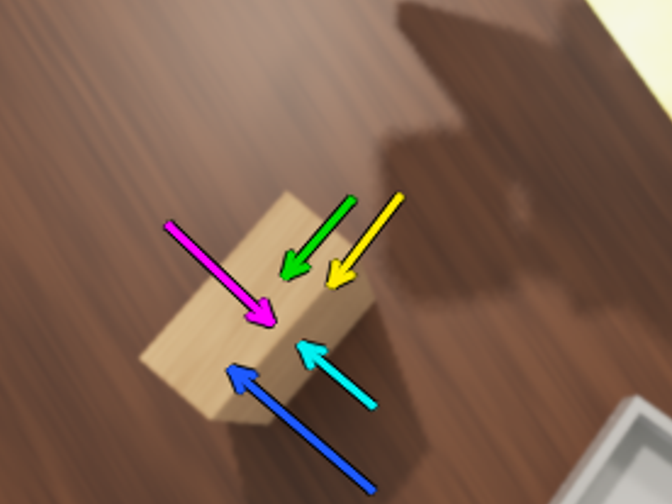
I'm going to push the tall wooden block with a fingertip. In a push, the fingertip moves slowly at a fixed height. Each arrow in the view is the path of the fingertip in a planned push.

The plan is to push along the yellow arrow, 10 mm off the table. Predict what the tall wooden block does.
It slides along with almost no turn.
